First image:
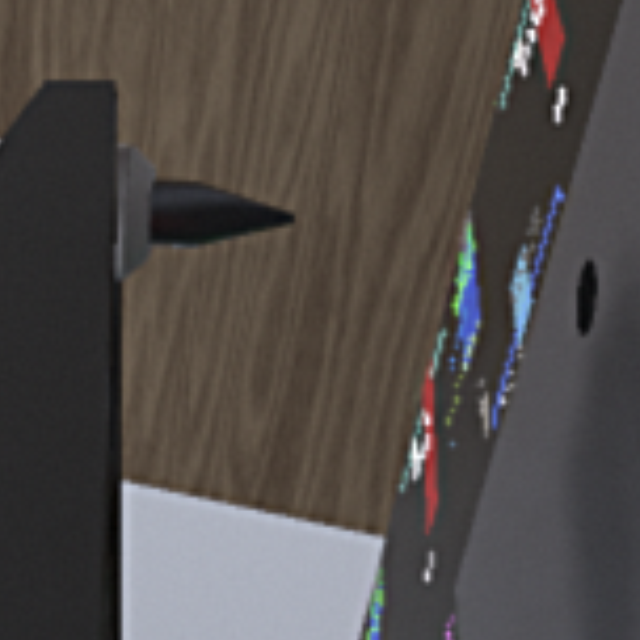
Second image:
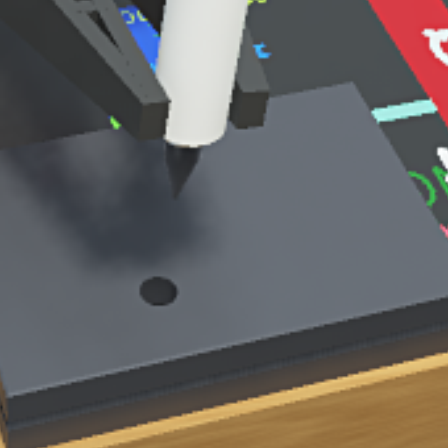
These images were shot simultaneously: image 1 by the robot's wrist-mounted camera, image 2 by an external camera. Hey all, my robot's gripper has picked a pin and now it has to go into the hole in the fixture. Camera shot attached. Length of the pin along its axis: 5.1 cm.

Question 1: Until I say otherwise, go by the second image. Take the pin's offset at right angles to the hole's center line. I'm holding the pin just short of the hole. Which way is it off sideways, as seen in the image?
Right.
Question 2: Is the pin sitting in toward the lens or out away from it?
in
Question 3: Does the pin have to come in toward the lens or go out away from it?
out
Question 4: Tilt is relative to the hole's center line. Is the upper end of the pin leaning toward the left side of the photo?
No
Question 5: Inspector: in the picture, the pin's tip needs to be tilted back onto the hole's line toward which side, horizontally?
Right
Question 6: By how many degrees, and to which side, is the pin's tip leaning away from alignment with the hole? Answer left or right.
4.0 degrees, left
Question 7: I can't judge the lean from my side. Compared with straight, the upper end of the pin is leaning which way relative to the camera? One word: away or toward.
away
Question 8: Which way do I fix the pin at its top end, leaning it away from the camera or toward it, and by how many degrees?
Toward the camera, 7.2°
